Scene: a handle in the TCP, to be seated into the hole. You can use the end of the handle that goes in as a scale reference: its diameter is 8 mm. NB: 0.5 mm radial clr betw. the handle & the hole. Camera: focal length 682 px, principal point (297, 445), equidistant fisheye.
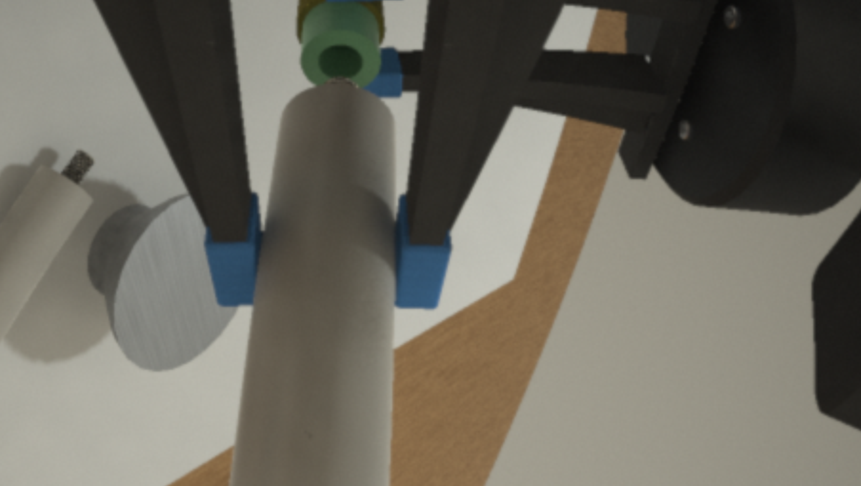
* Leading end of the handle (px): (340, 91)
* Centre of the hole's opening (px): (340, 62)
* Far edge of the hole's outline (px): (340, 79)
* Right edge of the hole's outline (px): (362, 62)
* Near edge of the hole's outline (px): (340, 44)
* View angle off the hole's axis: 35°
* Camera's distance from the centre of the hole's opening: 14.4 cm
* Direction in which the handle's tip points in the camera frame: [0.08, -0.92, 0.37]
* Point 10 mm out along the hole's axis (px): (340, 90)
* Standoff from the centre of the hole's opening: 5 mm
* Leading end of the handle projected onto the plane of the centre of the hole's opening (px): (340, 76)
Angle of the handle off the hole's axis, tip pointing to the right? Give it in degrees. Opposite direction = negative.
+2
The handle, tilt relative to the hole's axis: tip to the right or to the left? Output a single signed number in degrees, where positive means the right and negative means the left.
+2
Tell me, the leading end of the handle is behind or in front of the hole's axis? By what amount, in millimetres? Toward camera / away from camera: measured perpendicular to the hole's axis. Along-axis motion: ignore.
Behind, 4 mm
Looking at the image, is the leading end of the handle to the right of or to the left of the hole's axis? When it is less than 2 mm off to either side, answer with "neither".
neither
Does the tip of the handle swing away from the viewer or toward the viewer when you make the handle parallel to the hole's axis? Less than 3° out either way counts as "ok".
ok
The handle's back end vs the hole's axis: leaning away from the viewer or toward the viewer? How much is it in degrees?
Away, 1°
